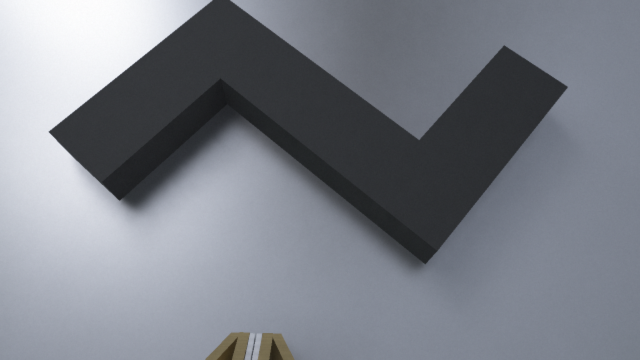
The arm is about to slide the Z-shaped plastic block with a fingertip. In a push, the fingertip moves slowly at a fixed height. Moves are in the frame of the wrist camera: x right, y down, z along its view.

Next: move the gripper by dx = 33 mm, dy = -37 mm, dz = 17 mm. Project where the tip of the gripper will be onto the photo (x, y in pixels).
(404, 162)

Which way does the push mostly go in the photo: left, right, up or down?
up

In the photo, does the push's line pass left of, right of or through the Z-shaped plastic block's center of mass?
Right of it

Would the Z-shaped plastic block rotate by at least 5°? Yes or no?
Yes
